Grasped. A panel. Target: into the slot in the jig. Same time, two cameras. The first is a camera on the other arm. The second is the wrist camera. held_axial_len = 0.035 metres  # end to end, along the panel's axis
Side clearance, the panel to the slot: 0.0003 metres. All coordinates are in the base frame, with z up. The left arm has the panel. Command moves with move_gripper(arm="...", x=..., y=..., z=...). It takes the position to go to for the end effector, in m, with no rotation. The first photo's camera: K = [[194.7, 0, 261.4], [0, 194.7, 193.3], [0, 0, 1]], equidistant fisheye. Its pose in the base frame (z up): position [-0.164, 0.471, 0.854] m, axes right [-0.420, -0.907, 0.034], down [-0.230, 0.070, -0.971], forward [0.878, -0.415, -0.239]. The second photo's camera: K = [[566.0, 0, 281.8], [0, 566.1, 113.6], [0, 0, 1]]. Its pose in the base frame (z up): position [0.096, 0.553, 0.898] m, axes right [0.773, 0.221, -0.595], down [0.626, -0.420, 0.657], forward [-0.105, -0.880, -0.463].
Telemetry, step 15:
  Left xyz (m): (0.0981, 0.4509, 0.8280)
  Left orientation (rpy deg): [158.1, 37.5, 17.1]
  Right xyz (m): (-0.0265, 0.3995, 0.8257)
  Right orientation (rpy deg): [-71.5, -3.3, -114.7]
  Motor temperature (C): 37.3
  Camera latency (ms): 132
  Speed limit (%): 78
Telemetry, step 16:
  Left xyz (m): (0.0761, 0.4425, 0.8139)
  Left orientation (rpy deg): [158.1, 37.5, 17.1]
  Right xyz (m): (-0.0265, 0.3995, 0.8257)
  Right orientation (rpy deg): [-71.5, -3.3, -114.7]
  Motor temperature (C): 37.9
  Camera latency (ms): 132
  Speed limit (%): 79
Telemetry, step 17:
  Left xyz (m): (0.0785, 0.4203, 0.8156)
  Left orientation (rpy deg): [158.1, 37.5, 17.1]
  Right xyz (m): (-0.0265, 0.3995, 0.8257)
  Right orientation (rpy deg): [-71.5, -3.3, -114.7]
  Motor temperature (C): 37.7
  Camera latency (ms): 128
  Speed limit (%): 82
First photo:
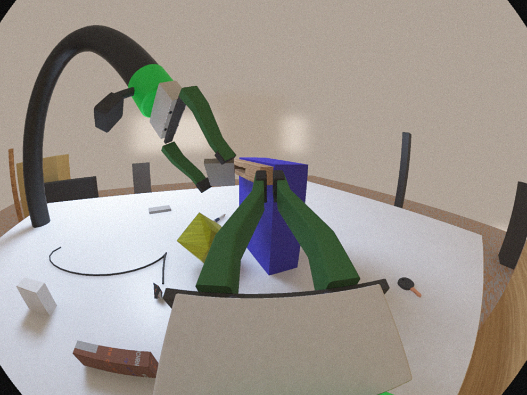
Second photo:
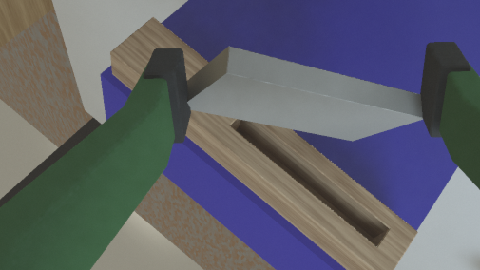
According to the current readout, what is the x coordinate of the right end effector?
-0.0265 m
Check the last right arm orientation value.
[-71.5, -3.3, -114.7]
